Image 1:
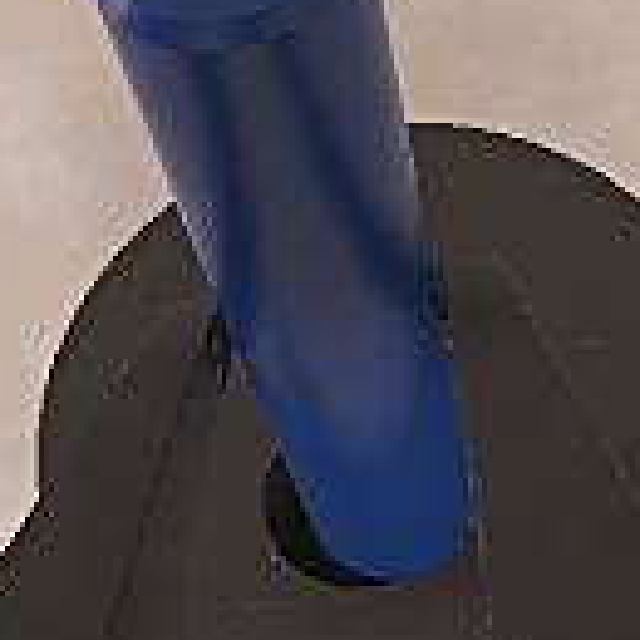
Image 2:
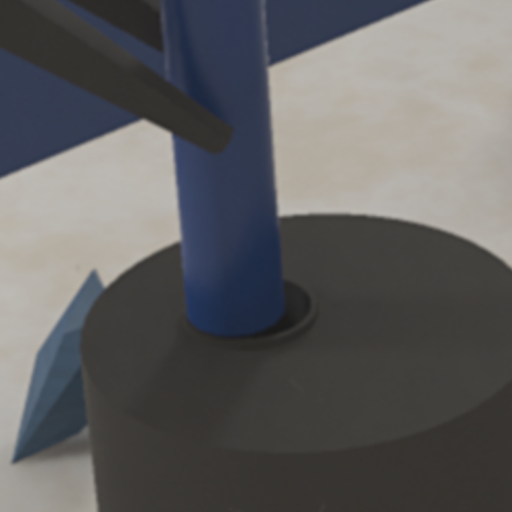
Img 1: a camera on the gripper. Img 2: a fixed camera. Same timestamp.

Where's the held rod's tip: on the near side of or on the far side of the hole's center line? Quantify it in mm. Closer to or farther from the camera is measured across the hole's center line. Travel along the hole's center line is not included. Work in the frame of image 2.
near side, 3.5 mm
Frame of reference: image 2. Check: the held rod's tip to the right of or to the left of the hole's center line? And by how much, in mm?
left, 3.2 mm
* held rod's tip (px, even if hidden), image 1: (392, 507)
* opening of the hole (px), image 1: (361, 494)
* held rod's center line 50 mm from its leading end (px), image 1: (338, 325)
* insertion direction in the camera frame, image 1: [0.13, 0.62, 0.77]
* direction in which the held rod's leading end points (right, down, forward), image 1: [0.13, 0.62, 0.77]
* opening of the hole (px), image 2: (250, 307)
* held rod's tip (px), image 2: (236, 315)
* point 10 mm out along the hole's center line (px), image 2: (247, 268)
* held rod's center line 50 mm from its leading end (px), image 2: (220, 115)
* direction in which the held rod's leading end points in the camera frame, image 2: [0.04, 0.87, 0.49]
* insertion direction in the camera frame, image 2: [0.04, 0.87, 0.49]
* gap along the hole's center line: 0.1 mm
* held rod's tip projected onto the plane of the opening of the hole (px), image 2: (236, 316)
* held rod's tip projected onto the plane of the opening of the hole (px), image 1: (392, 507)
